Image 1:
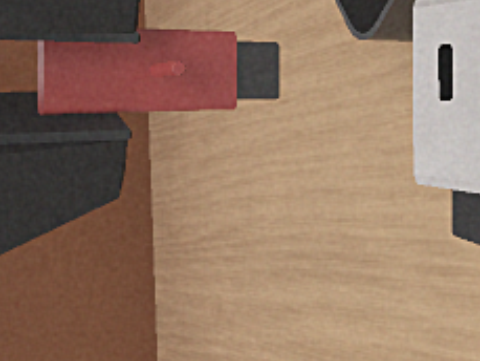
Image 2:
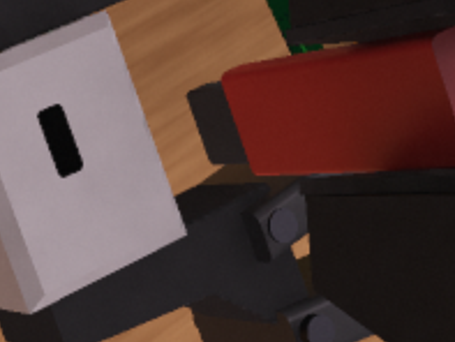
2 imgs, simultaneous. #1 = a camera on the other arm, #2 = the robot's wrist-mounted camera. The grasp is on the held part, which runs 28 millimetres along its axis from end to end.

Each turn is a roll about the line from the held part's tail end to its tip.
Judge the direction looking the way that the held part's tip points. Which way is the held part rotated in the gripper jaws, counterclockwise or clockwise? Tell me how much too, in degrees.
Counterclockwise, 17.6°
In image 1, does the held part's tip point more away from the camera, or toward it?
Away
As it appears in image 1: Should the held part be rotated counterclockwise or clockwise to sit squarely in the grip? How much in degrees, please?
Clockwise, 17.6°
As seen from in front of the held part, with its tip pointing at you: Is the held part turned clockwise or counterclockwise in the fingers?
Clockwise
